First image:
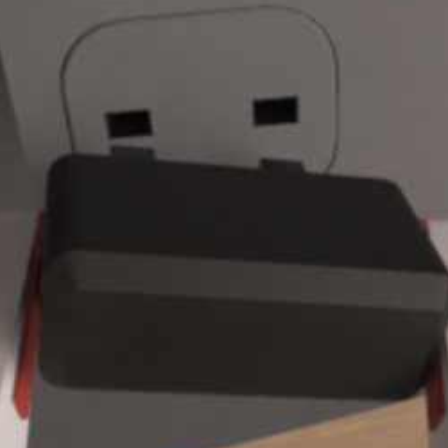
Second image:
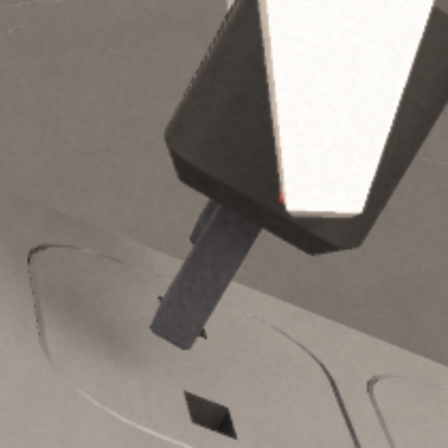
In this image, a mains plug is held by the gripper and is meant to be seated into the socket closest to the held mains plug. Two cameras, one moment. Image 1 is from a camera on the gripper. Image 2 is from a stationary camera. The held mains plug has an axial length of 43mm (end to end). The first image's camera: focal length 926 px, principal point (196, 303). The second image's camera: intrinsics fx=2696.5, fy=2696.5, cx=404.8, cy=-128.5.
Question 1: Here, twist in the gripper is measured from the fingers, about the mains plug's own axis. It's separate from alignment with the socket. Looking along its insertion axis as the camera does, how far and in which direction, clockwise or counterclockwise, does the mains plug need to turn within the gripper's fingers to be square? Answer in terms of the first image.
It needs to turn 9° counterclockwise in the fingers.
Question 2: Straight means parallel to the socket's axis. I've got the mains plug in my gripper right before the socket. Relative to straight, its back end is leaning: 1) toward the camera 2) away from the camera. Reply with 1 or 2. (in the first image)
1
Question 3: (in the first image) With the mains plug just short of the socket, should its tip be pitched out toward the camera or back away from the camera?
Out toward the camera
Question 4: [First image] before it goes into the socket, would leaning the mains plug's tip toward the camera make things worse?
no
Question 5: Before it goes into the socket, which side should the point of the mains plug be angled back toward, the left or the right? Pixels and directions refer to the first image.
It should be angled back toward the right.
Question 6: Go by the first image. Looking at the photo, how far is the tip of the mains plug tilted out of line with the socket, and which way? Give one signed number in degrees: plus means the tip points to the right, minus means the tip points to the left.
-6°
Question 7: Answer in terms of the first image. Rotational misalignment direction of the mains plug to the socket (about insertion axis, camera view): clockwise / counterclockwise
clockwise
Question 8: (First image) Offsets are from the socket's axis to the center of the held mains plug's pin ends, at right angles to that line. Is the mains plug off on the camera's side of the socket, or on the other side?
the other side
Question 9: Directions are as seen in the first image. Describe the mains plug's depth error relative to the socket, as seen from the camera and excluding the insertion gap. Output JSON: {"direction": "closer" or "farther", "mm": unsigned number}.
{"direction": "farther", "mm": 3.7}
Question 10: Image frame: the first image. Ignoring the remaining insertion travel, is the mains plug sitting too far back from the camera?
Yes.
